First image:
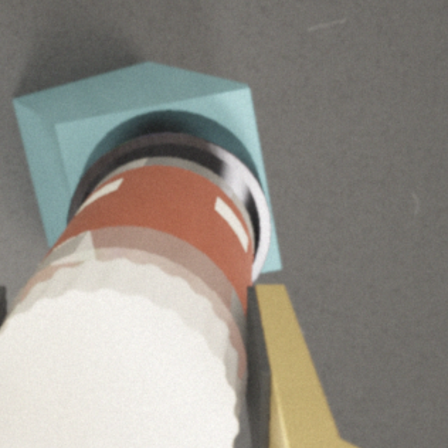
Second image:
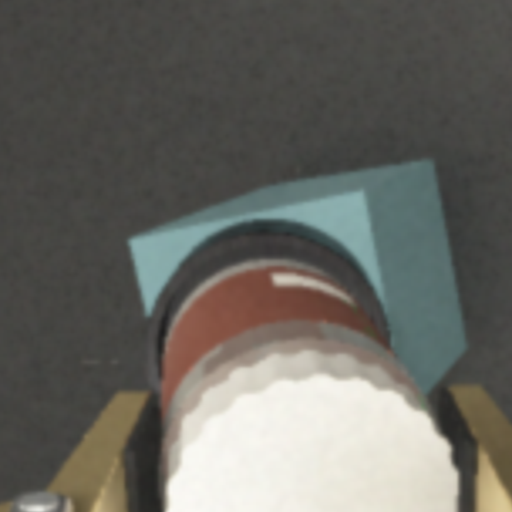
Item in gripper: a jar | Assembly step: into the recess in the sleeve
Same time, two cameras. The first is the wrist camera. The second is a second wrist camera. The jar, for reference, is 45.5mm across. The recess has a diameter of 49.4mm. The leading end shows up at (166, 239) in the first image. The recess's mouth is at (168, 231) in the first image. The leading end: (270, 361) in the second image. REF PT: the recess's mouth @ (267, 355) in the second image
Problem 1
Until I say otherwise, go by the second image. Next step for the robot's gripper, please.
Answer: Swing the jar's tail end 6° left and 3° up in the image, pivoting on its leading end. Then push it straight in.
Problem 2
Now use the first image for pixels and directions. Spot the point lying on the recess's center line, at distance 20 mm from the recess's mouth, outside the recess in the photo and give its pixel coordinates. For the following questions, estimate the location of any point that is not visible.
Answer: (167, 265)
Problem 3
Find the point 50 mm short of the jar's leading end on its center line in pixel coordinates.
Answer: (131, 335)
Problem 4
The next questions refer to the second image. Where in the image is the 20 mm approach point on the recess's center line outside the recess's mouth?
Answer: (265, 380)
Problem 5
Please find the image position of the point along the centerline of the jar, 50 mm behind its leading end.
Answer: (296, 450)
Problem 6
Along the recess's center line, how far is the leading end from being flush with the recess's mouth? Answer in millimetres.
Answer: 5.0 mm
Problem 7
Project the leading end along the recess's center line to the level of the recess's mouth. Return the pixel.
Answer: (270, 355)
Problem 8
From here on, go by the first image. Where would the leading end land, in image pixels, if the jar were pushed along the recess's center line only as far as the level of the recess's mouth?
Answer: (166, 231)
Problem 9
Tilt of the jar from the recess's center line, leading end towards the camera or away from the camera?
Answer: Away
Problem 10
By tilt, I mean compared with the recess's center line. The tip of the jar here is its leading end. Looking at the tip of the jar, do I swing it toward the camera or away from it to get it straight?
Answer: Toward
